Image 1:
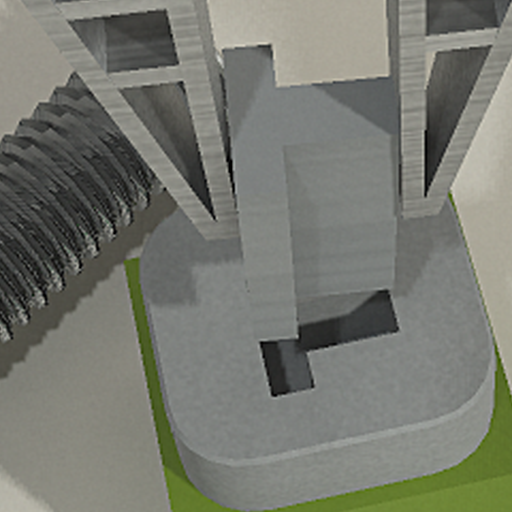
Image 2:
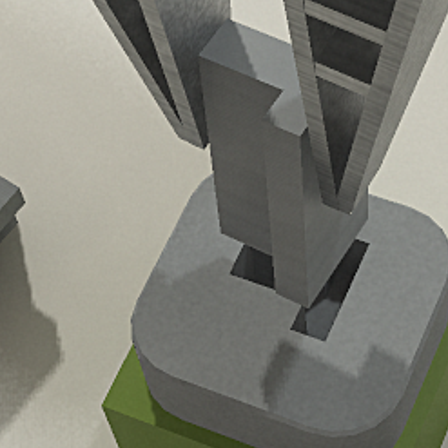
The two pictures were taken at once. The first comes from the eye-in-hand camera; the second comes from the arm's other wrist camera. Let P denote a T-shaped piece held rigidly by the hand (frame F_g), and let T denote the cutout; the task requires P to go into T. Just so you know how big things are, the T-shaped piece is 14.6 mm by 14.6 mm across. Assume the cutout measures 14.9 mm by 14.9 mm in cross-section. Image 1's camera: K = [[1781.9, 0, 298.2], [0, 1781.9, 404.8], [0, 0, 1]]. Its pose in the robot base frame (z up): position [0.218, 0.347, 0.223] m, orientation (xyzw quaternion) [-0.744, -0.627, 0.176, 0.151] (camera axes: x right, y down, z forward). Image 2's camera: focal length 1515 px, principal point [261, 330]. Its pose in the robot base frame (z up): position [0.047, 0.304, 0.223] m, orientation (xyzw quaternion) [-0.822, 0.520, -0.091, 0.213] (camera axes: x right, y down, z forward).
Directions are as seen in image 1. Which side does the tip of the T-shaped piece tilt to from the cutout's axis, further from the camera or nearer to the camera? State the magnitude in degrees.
5.4° further
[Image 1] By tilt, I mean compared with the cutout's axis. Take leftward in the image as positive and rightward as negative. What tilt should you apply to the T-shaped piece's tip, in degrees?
-1.9°
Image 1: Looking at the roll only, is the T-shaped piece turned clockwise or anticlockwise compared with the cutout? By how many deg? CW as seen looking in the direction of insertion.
6.7° clockwise
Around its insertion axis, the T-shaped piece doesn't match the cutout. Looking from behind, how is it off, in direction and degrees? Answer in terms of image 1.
Clockwise by 6.7°
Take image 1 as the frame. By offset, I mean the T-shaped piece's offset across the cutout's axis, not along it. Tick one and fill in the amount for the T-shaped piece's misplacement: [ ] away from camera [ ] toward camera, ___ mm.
Away from camera, 0.8 mm
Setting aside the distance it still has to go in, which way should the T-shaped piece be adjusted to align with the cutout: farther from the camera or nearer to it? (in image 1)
Nearer
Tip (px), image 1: [319, 270]
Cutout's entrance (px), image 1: [325, 322]
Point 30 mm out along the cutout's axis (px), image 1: [306, 163]
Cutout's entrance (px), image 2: [292, 273]
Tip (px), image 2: [285, 239]
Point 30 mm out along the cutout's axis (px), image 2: [278, 139]
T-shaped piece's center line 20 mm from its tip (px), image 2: [277, 131]
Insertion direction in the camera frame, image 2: [0.07, 0.45, 0.89]
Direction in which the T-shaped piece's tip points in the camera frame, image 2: [0.05, 0.53, 0.85]
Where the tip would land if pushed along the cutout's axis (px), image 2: [289, 277]
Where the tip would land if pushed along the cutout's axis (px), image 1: [325, 316]
